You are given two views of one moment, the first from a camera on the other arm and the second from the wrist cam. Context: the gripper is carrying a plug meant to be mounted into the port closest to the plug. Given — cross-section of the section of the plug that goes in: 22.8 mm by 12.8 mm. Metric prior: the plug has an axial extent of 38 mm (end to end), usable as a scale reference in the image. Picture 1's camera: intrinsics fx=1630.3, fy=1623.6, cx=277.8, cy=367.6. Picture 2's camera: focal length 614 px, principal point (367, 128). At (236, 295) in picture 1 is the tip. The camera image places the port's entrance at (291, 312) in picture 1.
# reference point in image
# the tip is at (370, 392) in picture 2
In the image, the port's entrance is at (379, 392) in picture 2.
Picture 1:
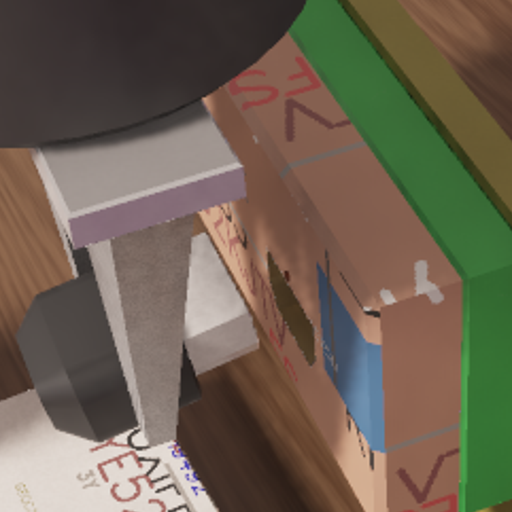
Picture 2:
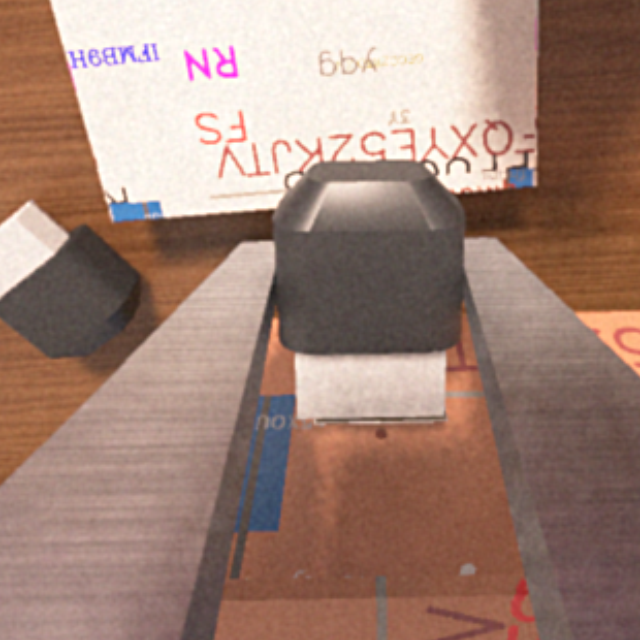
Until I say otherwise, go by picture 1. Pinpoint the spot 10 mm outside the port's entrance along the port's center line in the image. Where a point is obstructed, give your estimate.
(240, 329)
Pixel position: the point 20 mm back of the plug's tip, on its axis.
(132, 340)
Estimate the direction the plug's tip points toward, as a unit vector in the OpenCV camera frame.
[0.91, -0.40, 0.08]
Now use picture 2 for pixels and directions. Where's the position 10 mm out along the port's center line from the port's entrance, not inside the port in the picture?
(379, 350)
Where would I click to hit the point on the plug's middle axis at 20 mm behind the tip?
(369, 281)
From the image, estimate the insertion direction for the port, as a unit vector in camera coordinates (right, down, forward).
[0.02, 0.93, 0.37]
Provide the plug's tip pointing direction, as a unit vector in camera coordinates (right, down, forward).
[0.01, 0.97, 0.22]
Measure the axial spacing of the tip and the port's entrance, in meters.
0.011
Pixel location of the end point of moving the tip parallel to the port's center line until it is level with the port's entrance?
(371, 439)
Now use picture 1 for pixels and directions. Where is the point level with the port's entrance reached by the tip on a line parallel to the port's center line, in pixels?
(291, 277)
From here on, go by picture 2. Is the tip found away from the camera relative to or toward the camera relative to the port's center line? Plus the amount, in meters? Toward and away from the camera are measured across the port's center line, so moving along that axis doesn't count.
0.010 m toward
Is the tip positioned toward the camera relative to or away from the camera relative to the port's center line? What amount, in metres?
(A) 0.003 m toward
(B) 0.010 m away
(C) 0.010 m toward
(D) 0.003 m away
C
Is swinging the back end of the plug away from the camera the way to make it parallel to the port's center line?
no
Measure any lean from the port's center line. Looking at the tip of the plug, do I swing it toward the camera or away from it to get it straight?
Away
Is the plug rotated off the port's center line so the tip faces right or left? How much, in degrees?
0.5° left
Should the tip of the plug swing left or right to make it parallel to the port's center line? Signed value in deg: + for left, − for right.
-0.5
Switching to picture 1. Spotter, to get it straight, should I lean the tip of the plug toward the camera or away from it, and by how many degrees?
Away from the camera, 6.6°
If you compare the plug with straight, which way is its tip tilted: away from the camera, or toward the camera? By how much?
Toward the camera, 6.6 degrees
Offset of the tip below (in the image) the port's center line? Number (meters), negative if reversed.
-0.006
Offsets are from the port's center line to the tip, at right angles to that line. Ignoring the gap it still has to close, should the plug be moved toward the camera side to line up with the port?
No
